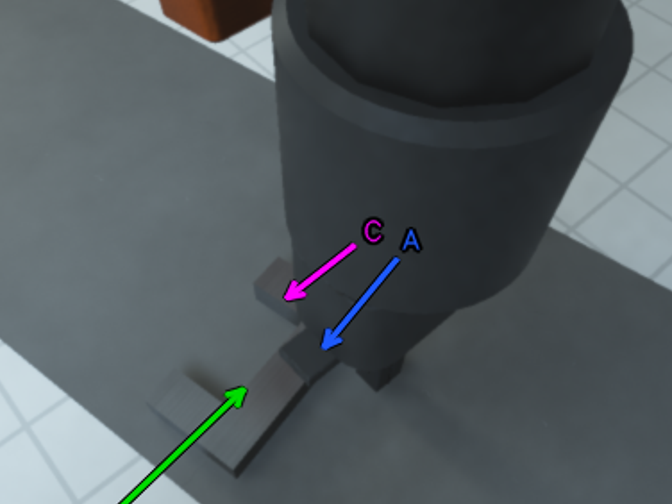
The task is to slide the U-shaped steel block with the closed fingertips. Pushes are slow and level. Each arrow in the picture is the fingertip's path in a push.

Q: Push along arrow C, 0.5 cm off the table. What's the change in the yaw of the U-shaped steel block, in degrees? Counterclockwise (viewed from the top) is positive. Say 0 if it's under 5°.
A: 7
